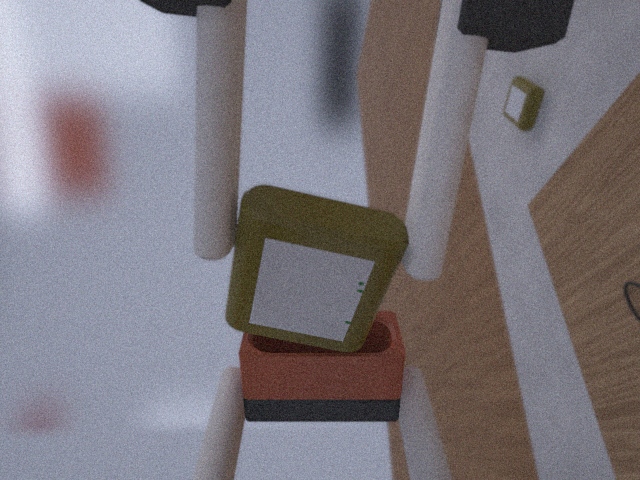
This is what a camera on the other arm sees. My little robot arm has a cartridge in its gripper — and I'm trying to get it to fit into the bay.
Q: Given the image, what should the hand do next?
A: Swing the cartridge's back end 12° to the left and 12° further from the camera, pivoting on its leading end. Turn it 2° anticlockwise, as seen from its back end. Move the cartridge 0.0069 m to the right and 0.0025 m further from the camera. Then slide it straight in.

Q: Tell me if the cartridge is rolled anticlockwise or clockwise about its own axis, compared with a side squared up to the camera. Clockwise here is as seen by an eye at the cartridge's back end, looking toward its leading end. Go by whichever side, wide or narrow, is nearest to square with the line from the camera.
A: anticlockwise
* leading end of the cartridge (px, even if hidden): (295, 325)
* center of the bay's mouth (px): (322, 332)
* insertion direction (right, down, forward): [0.00, 0.90, 0.44]
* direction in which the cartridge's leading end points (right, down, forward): [-0.22, 0.77, 0.60]
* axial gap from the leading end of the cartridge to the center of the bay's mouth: 0.0044 m
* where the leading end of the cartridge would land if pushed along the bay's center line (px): (295, 338)
